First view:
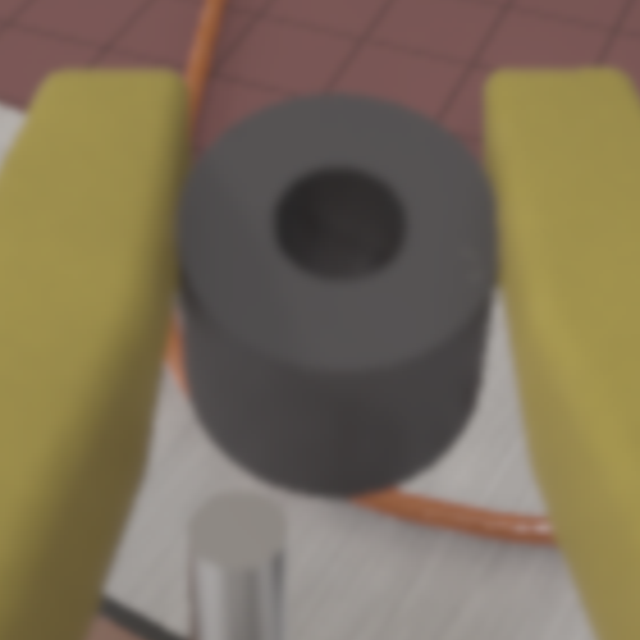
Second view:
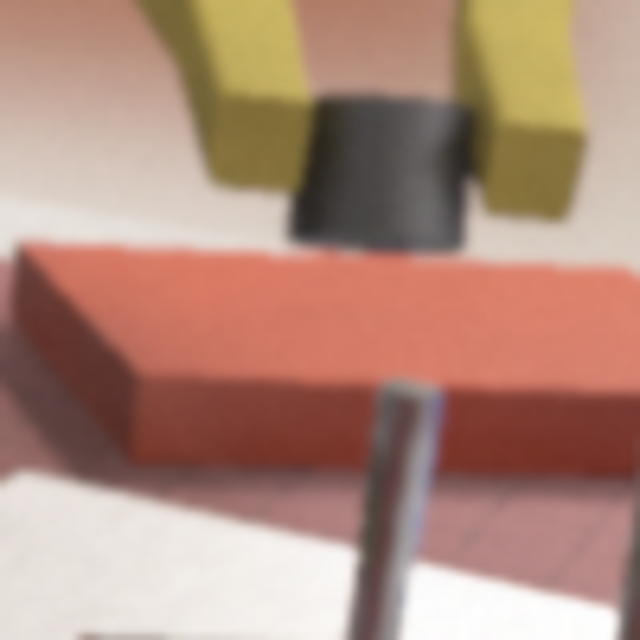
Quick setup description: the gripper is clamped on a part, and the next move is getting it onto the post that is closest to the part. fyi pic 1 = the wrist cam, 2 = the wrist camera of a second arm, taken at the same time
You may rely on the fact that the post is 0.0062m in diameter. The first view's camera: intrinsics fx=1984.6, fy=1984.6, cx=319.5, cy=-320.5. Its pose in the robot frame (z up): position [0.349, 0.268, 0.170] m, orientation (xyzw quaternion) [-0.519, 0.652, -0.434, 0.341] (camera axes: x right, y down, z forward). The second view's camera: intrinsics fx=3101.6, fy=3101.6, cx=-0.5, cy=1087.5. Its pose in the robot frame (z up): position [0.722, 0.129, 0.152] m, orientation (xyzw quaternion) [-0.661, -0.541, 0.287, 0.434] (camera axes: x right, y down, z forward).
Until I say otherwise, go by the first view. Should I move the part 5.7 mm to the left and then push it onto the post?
Not yet. Swing the part's top 16.7° away from the viewer, pivoting on its bottom. Then make that move, and guide it straight on.
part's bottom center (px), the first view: [333, 358]
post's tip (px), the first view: [237, 529]
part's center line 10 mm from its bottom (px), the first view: [338, 257]
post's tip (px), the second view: [411, 387]
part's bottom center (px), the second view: [374, 247]
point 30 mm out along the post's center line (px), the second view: [459, 74]
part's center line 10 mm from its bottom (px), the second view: [383, 141]
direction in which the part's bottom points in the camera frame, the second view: [-0.06, 0.98, 0.19]
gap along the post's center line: 13.2 mm
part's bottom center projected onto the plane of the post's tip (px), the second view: [354, 382]
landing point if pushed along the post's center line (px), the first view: [331, 529]
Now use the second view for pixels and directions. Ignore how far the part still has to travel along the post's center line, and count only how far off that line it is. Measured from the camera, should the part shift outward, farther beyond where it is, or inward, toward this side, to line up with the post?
Outward
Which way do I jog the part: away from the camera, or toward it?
away
